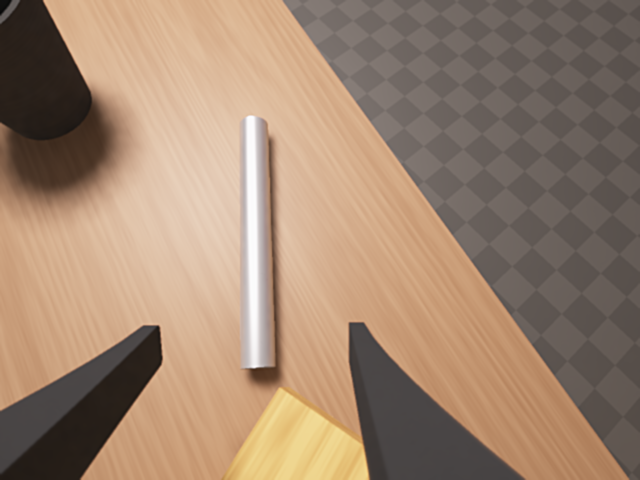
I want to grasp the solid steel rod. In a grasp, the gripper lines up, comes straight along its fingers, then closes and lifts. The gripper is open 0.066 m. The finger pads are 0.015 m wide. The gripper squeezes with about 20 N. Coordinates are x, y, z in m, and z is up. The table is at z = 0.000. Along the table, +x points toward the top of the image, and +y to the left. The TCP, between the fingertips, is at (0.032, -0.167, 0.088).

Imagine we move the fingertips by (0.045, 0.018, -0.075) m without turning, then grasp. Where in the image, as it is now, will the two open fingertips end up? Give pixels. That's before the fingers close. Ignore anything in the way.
(186, 273) and (304, 271)

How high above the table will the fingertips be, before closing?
0.013 m

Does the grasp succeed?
Yes
